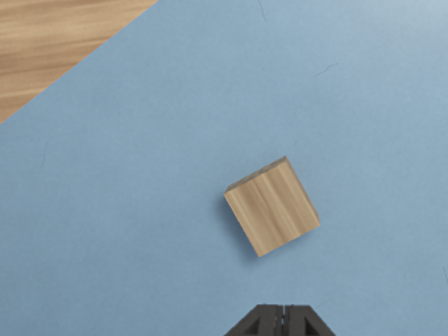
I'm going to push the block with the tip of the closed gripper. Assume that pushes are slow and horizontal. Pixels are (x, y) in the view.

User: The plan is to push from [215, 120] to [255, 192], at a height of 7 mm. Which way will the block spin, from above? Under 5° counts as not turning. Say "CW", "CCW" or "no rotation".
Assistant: CCW
